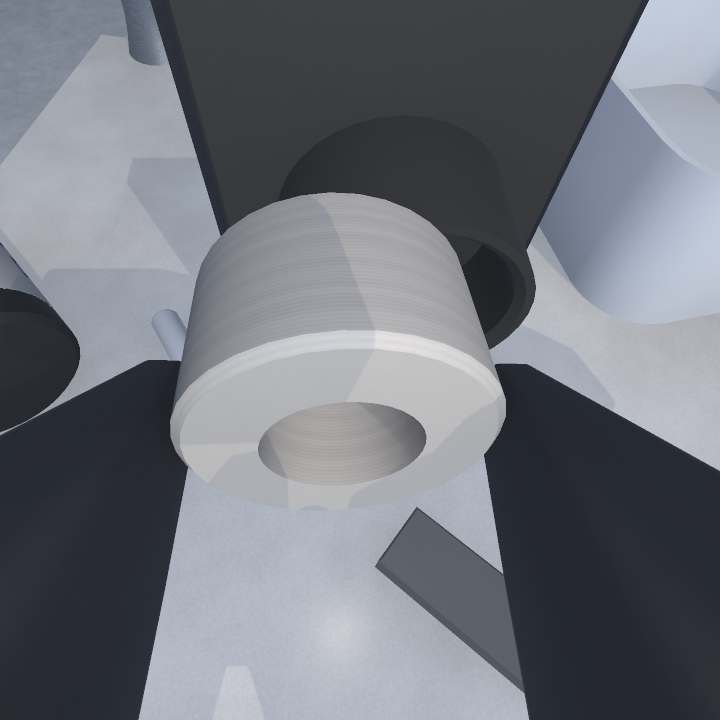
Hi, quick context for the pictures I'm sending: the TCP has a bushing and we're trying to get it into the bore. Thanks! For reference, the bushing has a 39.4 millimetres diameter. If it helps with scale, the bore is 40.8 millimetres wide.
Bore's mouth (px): (403, 318)
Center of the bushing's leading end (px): (332, 310)
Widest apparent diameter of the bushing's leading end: 268 px
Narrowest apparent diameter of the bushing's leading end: 194 px
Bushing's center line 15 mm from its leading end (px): (339, 392)
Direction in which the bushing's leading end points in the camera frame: [-0.09, -0.77, 0.63]

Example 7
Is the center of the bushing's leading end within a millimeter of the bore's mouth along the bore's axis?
No
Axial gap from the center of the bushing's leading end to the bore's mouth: 8 mm
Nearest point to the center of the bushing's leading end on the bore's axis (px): (408, 355)
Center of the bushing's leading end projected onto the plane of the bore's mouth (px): (330, 269)

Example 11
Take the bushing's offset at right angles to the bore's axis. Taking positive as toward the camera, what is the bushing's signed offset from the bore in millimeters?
+16 mm

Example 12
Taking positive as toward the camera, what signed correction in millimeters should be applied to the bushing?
-16 mm

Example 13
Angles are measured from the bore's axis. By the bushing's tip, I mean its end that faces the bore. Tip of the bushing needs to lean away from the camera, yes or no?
No

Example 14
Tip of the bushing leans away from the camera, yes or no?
Yes

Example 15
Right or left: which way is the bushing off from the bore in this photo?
It's off to the left.

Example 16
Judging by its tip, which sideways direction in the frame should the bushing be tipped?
Right

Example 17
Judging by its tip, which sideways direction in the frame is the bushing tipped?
Left
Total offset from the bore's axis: 20 mm
